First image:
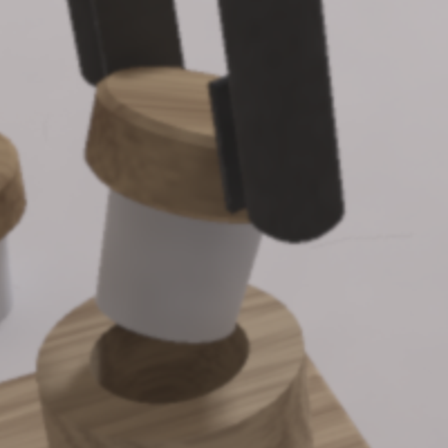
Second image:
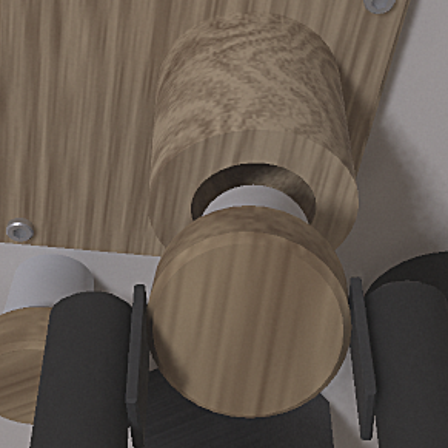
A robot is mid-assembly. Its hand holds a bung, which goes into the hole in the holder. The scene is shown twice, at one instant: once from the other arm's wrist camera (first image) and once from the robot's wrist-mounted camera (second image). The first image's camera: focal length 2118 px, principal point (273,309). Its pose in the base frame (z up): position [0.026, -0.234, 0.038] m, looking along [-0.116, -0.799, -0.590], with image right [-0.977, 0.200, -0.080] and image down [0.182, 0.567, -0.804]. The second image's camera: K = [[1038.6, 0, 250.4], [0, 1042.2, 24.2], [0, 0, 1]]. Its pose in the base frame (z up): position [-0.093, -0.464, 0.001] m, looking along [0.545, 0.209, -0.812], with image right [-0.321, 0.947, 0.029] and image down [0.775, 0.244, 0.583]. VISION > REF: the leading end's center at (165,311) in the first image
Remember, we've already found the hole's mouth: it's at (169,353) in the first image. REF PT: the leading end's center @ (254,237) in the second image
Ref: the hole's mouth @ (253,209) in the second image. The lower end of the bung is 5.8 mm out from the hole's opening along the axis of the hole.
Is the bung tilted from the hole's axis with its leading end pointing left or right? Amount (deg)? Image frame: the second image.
right, 2.8°
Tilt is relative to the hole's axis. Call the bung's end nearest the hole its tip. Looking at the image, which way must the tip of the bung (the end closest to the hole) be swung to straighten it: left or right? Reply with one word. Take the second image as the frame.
left
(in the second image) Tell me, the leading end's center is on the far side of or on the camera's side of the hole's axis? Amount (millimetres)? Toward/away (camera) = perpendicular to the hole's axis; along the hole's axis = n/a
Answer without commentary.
0 mm
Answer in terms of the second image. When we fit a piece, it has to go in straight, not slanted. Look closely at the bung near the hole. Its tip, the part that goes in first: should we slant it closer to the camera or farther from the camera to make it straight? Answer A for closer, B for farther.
A
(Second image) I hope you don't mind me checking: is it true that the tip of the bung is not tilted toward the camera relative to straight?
Yes
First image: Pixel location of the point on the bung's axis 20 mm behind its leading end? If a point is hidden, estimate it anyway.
(200,144)
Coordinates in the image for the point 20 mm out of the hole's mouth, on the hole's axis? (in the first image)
(149,206)
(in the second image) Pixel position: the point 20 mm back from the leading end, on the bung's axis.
(249,310)
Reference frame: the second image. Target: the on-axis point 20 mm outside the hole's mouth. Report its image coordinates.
(258,321)
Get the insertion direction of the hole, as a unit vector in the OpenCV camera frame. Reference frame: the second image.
[-0.03, -0.58, 0.81]
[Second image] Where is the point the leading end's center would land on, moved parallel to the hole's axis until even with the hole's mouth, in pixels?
(252,207)
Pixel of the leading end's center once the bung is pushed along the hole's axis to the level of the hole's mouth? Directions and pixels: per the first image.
(171,352)
